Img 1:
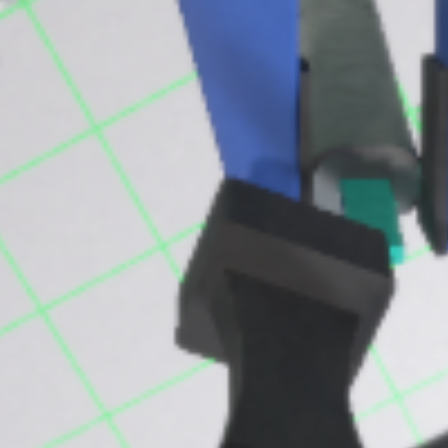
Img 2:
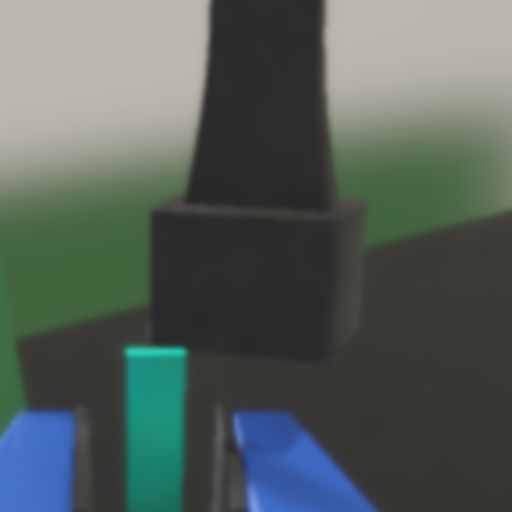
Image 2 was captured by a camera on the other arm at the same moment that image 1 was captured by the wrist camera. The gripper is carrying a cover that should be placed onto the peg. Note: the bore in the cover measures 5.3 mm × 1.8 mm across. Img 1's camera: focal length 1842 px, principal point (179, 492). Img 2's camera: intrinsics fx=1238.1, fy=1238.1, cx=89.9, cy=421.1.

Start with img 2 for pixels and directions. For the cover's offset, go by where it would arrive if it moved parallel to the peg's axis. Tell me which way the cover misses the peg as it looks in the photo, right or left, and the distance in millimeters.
Right, 9 millimeters
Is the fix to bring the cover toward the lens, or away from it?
Toward the lens, 1 mm.
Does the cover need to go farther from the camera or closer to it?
Closer to the camera, by 1 mm.
